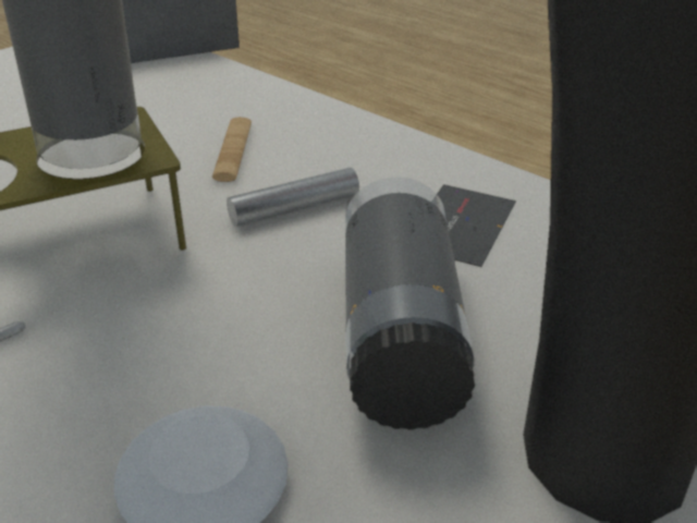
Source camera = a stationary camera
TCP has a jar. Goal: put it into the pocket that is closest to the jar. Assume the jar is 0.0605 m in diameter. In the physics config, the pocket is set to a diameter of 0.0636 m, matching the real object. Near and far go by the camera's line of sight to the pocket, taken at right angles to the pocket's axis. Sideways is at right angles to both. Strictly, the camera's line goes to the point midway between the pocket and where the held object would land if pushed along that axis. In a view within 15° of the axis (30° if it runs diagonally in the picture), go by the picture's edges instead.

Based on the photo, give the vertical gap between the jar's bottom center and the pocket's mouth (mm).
3.7 mm
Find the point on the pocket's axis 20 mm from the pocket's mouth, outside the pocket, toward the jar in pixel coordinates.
[85, 121]
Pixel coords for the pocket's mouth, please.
[91, 151]
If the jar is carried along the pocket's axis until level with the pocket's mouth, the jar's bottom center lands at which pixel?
[91, 151]
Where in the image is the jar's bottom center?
[90, 146]
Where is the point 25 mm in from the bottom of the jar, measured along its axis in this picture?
[83, 107]
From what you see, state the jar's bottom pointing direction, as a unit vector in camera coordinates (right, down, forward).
[-0.03, 0.81, 0.59]
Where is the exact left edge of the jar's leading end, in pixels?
[40, 152]
